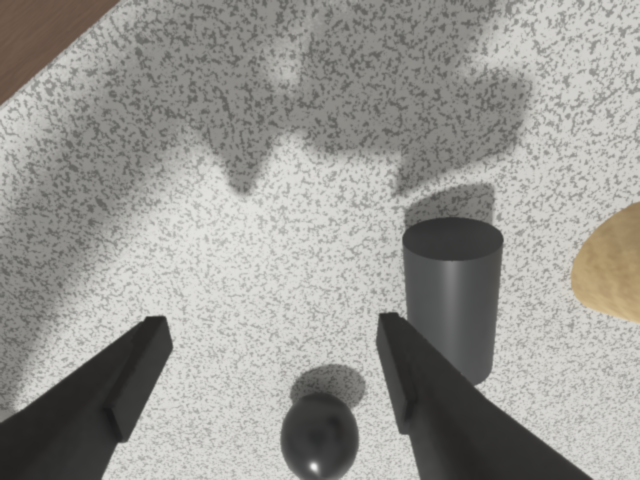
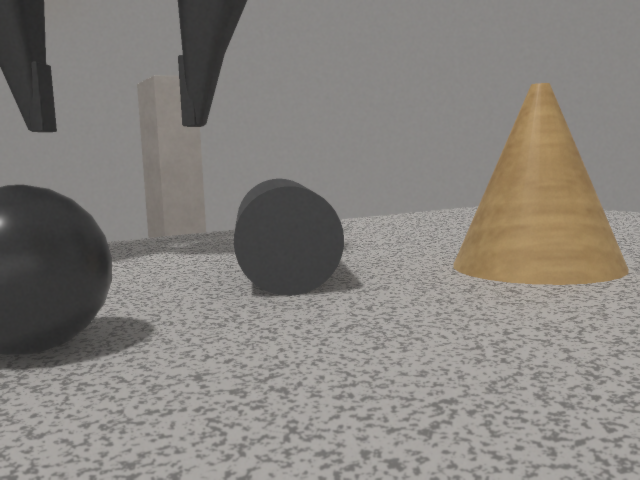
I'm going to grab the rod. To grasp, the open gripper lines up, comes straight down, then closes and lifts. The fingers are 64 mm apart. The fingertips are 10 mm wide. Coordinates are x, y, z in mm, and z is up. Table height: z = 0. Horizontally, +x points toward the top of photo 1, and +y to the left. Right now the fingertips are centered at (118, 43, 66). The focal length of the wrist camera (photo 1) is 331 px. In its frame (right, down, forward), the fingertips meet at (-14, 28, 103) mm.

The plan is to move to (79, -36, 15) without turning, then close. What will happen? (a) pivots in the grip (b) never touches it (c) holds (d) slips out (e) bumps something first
c

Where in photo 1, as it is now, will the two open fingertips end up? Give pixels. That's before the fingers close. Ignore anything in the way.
(380, 318) and (503, 316)

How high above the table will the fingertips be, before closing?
15 mm

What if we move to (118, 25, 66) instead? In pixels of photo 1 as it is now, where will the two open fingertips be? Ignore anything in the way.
(230, 330) and (433, 326)

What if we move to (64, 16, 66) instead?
(269, 438) and (434, 433)

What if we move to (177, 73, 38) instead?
(67, 119) and (278, 121)

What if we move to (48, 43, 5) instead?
(234, 352) and (347, 350)
